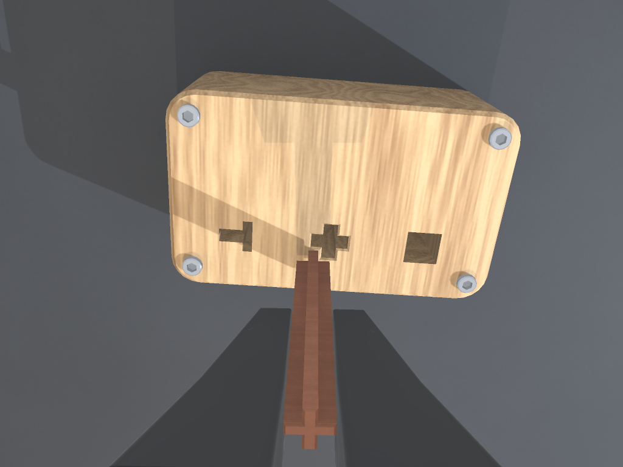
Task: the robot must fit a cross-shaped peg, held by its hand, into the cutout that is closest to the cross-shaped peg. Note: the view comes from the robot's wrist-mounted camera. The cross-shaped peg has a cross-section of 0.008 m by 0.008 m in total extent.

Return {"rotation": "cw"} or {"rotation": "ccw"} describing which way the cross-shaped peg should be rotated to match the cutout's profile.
{"rotation": "cw"}
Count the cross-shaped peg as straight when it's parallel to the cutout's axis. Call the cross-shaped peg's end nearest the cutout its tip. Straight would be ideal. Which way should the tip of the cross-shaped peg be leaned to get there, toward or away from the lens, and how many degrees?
Toward the lens, 2°
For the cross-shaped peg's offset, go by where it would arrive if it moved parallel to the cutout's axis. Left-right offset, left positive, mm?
4.3 mm
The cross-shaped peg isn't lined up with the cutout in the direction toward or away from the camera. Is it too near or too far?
Too far
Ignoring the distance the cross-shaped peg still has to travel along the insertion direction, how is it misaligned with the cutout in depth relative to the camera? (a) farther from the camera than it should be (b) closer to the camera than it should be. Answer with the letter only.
a
